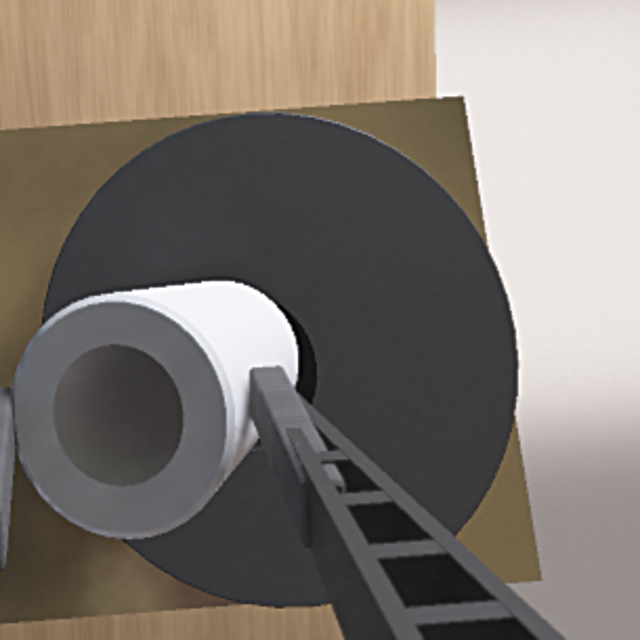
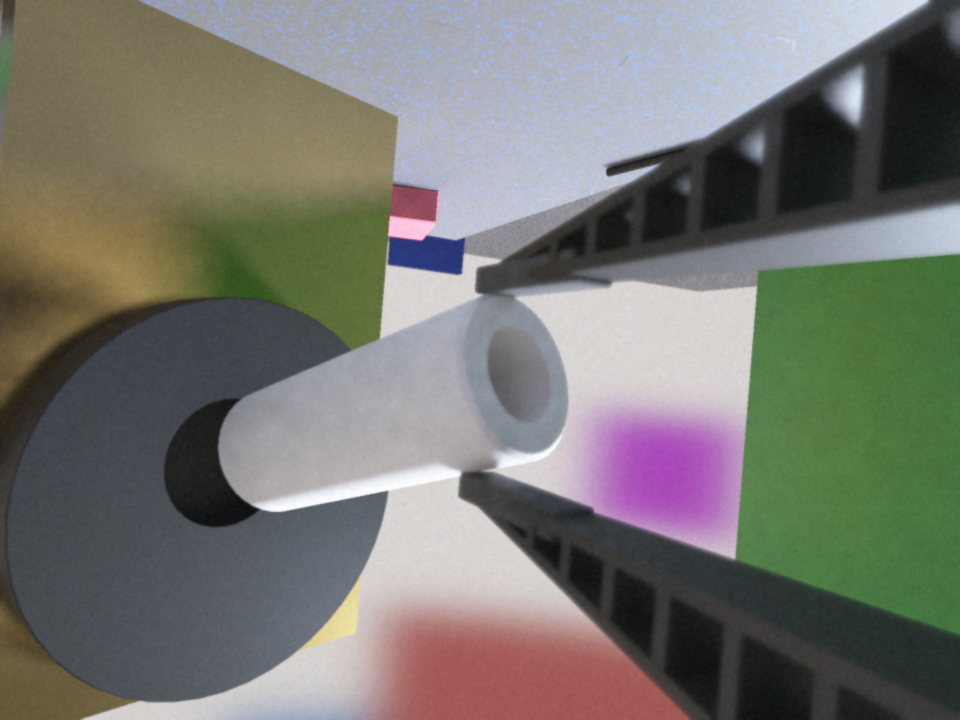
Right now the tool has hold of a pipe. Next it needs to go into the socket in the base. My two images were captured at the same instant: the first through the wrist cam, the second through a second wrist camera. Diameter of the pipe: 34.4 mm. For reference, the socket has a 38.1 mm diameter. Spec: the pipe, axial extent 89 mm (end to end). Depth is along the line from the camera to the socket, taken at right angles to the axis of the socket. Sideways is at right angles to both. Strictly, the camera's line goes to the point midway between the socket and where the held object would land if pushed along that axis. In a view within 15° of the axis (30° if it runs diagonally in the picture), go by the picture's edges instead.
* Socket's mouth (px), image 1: [240, 370]
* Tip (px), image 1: [222, 357]
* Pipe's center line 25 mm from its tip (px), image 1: [201, 368]
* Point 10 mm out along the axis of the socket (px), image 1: [246, 374]
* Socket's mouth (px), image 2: [229, 462]
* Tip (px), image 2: [276, 449]
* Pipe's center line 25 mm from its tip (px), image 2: [328, 433]
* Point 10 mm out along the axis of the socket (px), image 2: [246, 468]
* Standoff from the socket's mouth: 16.8 mm
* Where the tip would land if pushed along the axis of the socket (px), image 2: [246, 441]
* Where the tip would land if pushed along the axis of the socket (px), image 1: [213, 352]
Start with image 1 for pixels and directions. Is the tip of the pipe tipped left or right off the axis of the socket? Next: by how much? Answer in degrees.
18° right
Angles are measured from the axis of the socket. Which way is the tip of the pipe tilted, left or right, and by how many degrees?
Right, 18 degrees
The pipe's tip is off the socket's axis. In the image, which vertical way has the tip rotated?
Up
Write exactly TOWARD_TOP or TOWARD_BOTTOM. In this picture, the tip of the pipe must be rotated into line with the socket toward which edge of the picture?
TOWARD_BOTTOM
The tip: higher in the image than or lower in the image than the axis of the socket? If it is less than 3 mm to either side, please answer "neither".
Higher
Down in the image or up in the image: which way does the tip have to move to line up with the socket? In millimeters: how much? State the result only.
4.3 mm down
